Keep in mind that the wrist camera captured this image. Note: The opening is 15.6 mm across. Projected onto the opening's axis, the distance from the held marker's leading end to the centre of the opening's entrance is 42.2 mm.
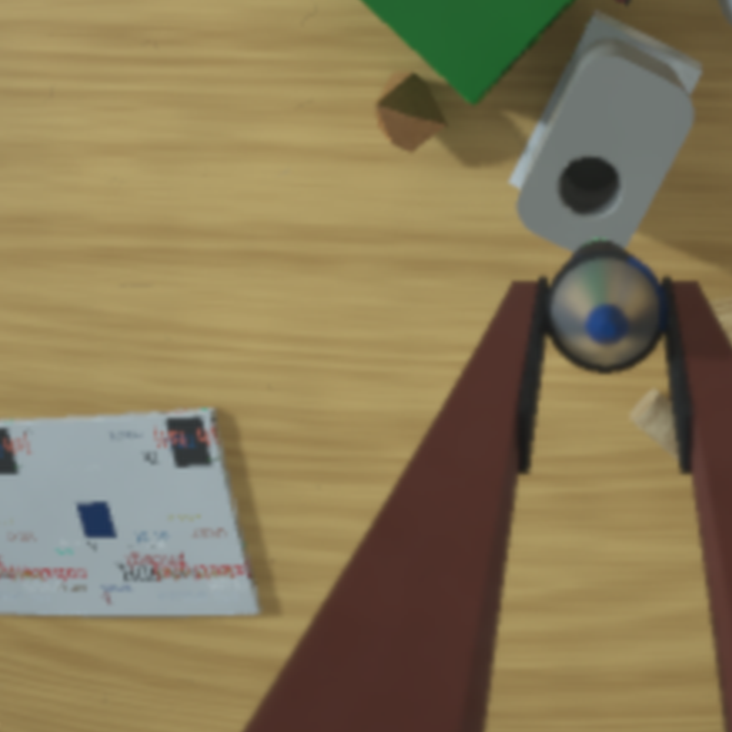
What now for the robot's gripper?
Tilt the held marker's back end 17.0 degrees to the far side, pivoting on its leading end. Shift the held marker 3 mm left and 7 mm to the near side. Then push it straight in.
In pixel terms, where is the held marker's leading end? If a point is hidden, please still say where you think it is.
(600, 270)
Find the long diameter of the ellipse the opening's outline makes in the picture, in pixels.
62 px
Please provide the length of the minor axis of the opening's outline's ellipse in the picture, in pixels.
59 px
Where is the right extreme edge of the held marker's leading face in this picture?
(627, 271)
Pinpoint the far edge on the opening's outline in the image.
(589, 217)
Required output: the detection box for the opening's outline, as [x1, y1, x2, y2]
[559, 157, 621, 216]
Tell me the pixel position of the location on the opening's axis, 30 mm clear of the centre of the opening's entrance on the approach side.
(588, 221)
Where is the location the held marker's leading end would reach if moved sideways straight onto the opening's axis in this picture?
(587, 238)
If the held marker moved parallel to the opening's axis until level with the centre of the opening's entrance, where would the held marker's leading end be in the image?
(601, 215)
